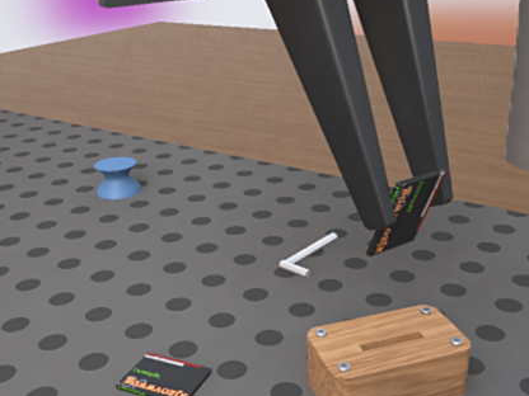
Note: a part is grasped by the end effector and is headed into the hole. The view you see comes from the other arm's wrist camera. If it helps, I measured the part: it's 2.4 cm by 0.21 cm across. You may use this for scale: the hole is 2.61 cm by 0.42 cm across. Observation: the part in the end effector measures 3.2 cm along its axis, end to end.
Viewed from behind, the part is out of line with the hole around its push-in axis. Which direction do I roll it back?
Clockwise
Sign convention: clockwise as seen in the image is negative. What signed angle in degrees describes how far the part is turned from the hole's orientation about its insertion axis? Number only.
21
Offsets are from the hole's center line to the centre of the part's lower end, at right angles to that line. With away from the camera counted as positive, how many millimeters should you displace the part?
-4.7 mm
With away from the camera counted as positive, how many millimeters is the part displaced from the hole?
4.7 mm
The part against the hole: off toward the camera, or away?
away
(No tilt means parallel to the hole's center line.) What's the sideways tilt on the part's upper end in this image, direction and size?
Right, 17°
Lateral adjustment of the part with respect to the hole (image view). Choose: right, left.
Right
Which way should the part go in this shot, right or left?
It should go right.
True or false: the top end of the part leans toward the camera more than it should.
True
